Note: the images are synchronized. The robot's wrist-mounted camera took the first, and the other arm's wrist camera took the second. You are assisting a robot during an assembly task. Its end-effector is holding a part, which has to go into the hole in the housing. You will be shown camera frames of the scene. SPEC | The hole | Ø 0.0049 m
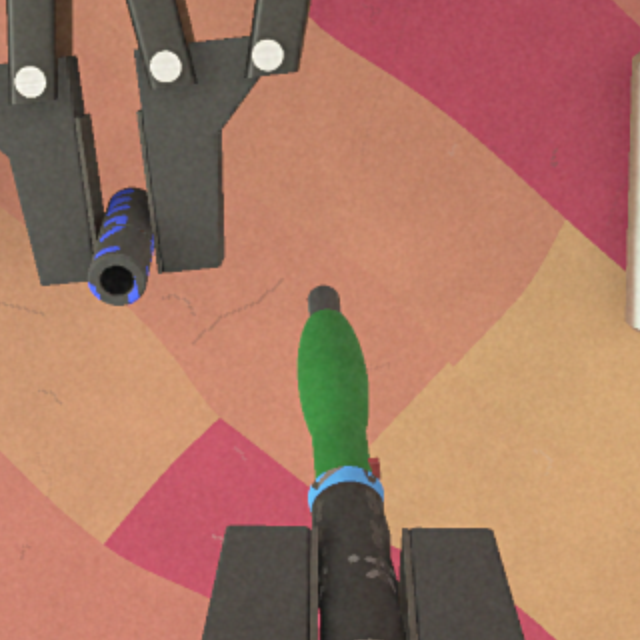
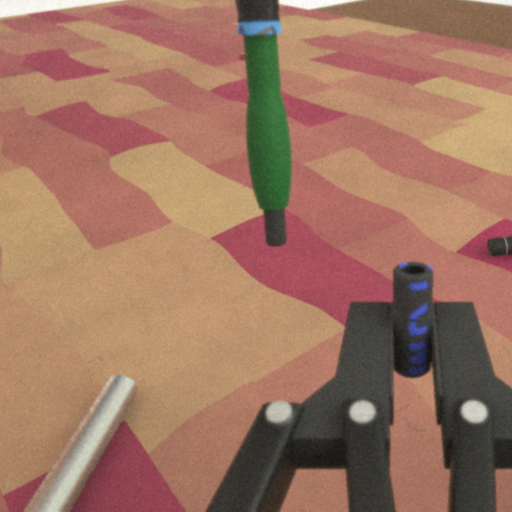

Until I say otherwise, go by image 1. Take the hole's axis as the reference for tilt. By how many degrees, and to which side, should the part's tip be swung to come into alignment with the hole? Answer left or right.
2 degrees, right
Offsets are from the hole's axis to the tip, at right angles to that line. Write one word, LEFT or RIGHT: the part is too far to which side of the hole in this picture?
RIGHT
